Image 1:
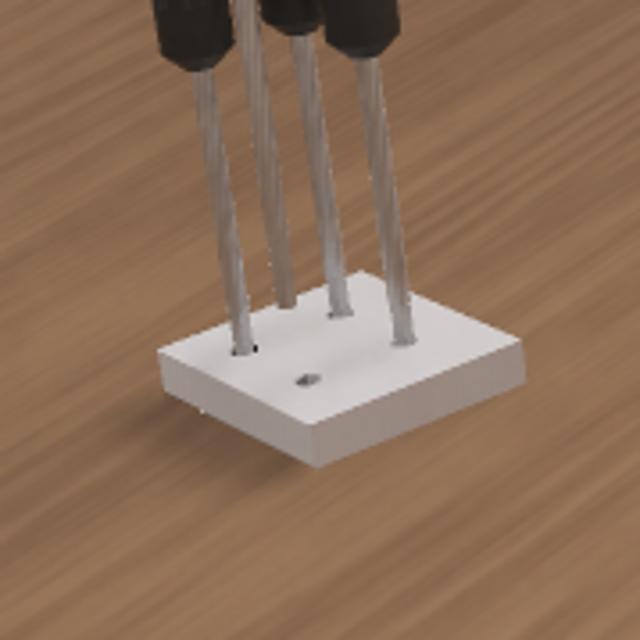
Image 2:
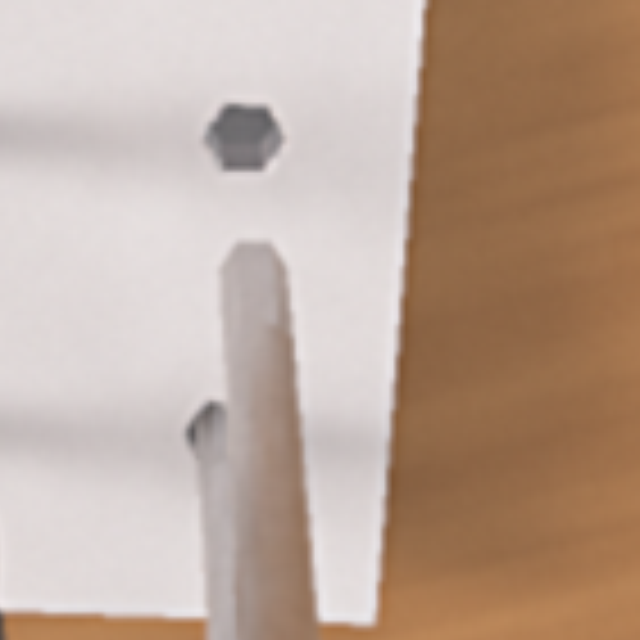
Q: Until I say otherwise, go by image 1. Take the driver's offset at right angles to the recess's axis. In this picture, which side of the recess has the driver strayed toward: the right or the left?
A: It has strayed toward the left.

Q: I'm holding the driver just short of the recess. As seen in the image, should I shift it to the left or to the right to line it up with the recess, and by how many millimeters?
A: To the right, 1.3 mm

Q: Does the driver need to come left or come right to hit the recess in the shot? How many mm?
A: Right, 1.3 mm

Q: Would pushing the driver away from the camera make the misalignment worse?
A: Yes

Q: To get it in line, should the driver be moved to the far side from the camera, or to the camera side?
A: To the camera side, 2.0 mm.
